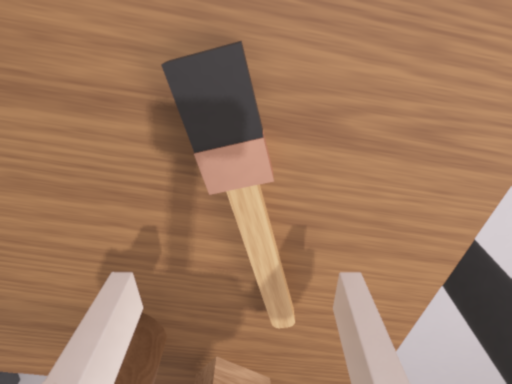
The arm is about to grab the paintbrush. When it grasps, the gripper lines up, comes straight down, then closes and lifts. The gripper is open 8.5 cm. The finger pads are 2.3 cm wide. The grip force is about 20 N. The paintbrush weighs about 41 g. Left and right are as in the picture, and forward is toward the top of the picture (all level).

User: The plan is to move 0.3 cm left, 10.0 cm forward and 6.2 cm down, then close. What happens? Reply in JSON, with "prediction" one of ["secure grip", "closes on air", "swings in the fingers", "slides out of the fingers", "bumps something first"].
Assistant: {"prediction": "slides out of the fingers"}
